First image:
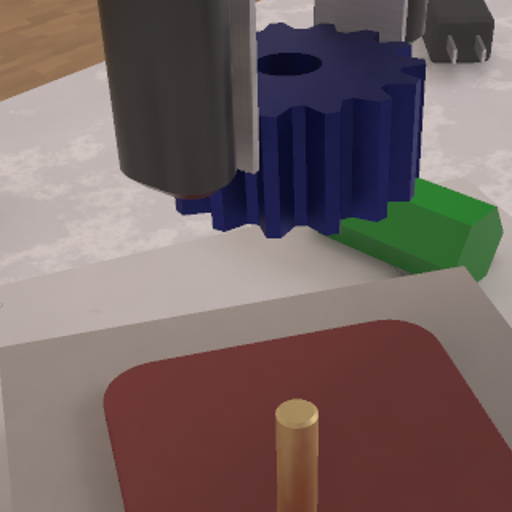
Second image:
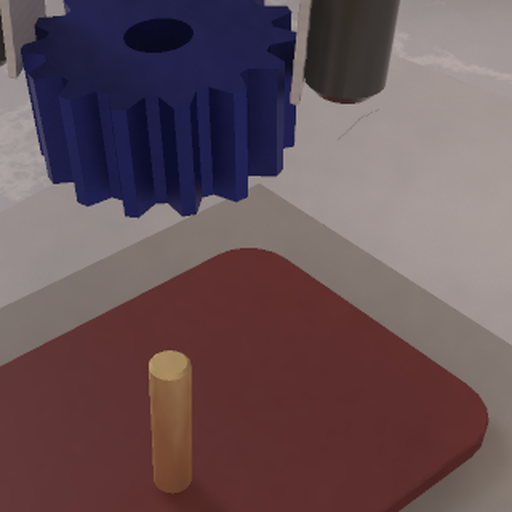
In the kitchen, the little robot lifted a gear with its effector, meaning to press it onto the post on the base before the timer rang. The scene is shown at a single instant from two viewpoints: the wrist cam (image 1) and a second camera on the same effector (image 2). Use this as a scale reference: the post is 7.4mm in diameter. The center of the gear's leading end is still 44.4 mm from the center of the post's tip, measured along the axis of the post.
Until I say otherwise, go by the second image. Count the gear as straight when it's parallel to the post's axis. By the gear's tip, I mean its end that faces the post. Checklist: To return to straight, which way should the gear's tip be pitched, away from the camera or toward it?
The tip should be pitched 2° toward the camera.
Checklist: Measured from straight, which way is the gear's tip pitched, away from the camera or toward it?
The tip is pitched 2° away from the camera.
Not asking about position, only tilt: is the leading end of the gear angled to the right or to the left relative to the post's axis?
Right
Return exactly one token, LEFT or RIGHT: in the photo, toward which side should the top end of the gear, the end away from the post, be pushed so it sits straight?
RIGHT
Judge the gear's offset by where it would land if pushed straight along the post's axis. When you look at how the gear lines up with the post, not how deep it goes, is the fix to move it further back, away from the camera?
Yes
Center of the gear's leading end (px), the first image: (290, 176)
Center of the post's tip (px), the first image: (297, 410)
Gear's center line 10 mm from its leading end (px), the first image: (288, 107)
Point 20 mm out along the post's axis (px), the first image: (296, 316)
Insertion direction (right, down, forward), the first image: [0.01, 0.75, 0.66]
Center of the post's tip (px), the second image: (169, 362)
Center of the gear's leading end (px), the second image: (167, 139)
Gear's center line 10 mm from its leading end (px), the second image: (161, 75)
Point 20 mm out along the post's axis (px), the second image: (167, 272)
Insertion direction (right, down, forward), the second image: [0.02, 0.72, 0.69]
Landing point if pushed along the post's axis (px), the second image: (172, 365)
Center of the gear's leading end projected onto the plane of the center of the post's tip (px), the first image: (292, 411)
